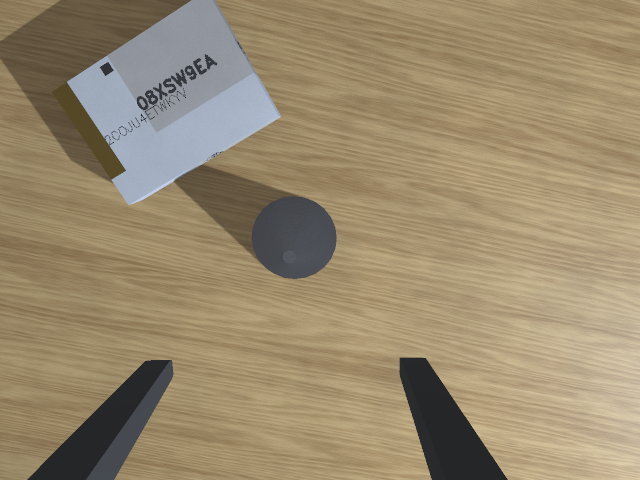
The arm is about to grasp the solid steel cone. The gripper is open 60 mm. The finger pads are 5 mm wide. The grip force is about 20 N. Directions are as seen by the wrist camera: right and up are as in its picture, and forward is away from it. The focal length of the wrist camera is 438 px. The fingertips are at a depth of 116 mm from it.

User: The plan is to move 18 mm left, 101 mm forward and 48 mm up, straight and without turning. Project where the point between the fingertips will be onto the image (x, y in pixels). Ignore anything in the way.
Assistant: (264, 209)

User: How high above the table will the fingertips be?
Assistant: 20 mm

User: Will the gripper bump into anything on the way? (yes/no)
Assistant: no

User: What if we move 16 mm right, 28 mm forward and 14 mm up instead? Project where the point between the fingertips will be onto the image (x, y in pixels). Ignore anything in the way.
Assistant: (342, 299)

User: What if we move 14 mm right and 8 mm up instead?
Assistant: (338, 334)

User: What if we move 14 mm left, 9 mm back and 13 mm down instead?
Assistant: (225, 428)

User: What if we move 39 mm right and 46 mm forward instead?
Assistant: (400, 330)

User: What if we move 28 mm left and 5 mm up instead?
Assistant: (180, 347)

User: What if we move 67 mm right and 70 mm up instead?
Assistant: (539, 100)
